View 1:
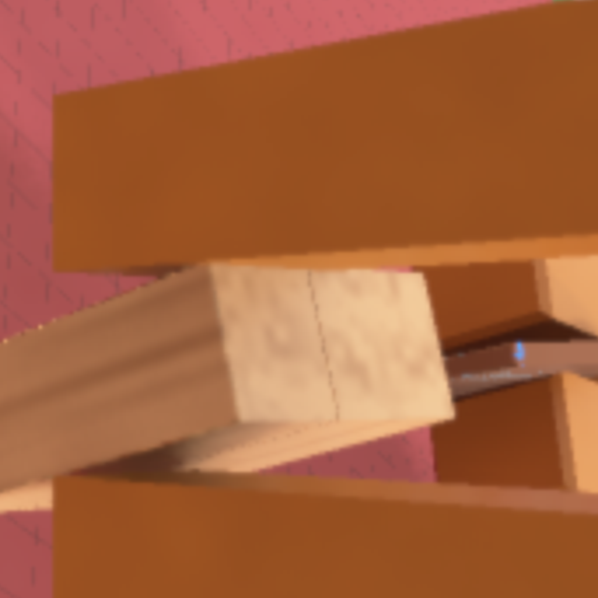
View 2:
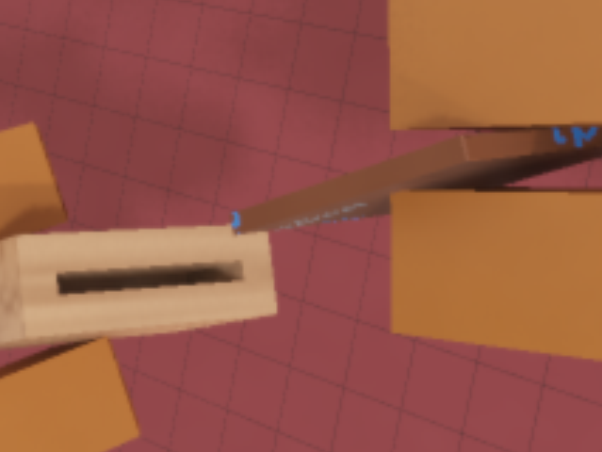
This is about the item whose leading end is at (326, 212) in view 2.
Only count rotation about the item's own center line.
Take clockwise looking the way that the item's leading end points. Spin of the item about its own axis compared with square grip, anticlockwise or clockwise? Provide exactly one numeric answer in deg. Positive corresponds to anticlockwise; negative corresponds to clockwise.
4
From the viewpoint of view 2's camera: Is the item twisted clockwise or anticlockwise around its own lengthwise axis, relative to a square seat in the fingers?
anticlockwise
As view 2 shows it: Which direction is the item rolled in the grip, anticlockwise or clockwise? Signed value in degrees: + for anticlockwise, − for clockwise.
4
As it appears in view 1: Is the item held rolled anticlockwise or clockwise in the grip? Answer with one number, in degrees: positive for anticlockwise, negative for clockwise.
-4
